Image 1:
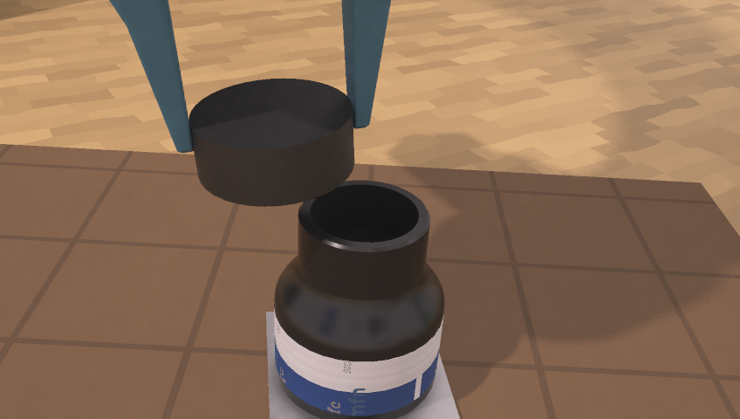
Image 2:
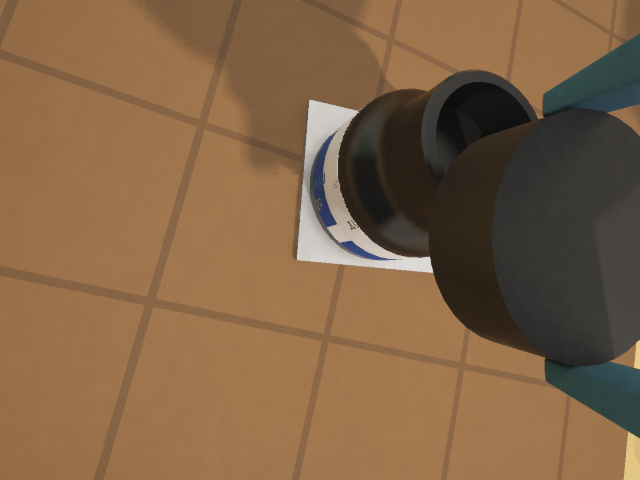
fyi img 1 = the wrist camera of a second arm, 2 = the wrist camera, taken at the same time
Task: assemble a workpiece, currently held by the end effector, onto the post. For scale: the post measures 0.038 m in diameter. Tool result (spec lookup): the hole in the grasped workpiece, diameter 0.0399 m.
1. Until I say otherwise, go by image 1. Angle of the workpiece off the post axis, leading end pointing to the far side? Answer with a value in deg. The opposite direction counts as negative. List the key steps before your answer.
If it were straight, the workpiece would be seen about 61° from end-on
It's seen about 61° from end-on
Its back end leans 61 - 61 = 0°
So: 0
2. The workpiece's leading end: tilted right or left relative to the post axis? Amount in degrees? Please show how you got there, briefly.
Leading end at (277, 164)
10 mm back along its center line: (273, 132)
If it were straight, that would be at (276, 132)
The difference has a component of 2.9 px left
At about 3.74 px/mm, that's 2.9 / 3.74 = 0.8 mm
Its back end leans asin(0.8 / 10) = 5° that way, so its leading end points right
So: Right, 5°
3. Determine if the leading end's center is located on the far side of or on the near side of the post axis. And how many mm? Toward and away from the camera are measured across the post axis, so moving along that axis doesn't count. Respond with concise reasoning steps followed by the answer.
Image 1: leading end at (277, 164), post at (364, 211)
Image 2: leading end at (516, 237), post at (489, 144)
Let g be the gap along the axis, d the offset away from image 1's camera, and s the offset to the right in image 1
s ≈ -24.9 mm
In image 1 it looks 11.5 mm out along the axis: 0.85 g + 0.53 d + 0.04 s = 11.5
In image 2 it looks -1.4 mm out along the axis: 0.71 g - 0.59 d + 0.39 s = -1.4
Solving: g = 13.4 mm, d = 2.1 mm
So: Far side, 2.1 mm
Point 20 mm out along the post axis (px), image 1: (368, 149)
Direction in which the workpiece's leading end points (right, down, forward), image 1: [0.02, 0.84, 0.55]
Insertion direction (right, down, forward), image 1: [-0.05, 0.85, 0.53]
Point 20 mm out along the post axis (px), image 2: (561, 115)
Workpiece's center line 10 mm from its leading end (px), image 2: (559, 237)
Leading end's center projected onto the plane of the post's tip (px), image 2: (472, 242)
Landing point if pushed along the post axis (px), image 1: (277, 206)
